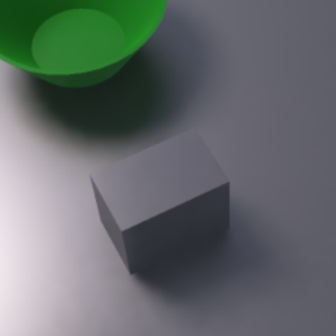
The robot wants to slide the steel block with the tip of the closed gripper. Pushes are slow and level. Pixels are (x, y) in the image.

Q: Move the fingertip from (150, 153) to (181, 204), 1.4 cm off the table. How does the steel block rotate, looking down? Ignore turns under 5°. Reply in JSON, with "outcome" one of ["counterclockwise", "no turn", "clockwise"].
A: {"outcome": "clockwise"}
